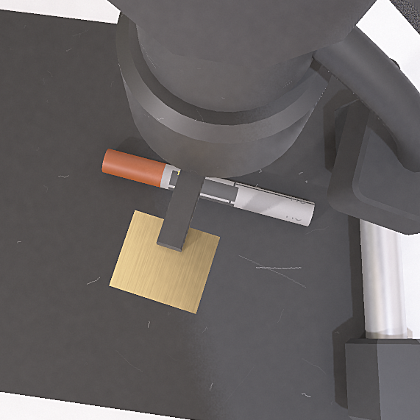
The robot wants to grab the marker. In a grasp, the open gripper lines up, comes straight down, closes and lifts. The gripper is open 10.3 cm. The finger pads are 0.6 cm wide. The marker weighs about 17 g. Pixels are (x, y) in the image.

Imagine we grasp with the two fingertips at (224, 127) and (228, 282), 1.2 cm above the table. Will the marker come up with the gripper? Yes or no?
No
